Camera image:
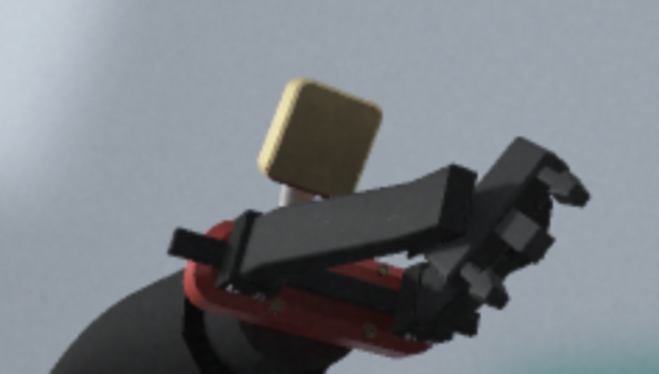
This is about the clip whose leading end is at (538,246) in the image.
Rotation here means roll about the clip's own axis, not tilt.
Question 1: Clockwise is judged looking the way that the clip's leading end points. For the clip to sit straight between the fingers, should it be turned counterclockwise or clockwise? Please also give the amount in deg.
clockwise, 19 degrees
